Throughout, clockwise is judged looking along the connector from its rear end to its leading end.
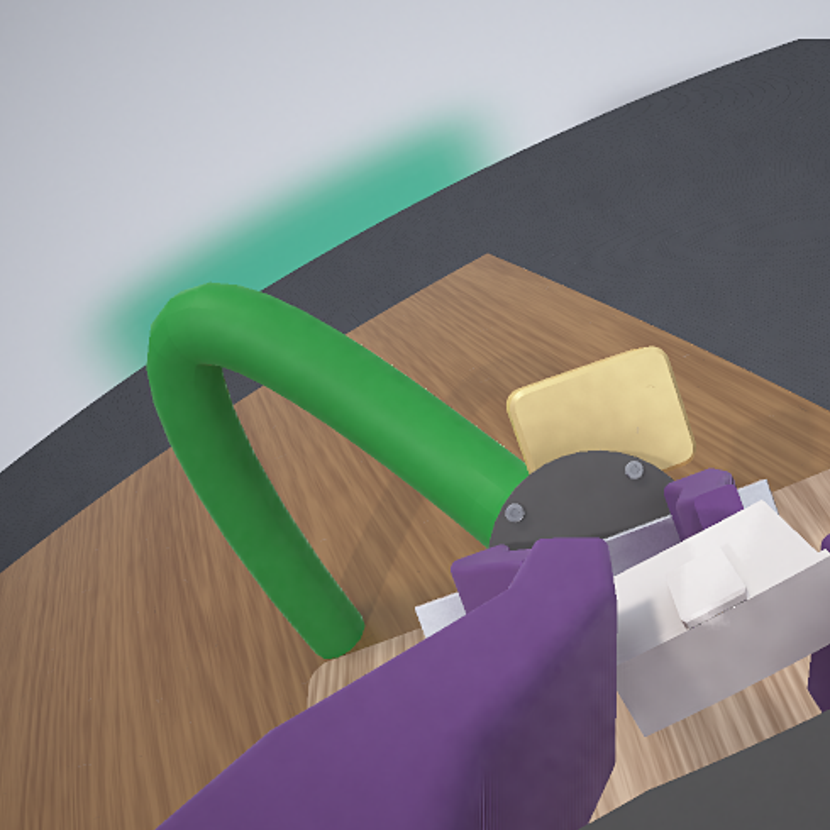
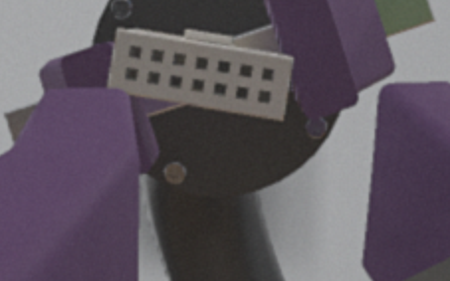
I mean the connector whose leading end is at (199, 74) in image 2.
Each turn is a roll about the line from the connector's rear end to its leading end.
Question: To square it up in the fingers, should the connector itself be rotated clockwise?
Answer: yes
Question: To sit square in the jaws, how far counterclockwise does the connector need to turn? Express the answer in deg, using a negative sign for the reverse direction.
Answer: -28
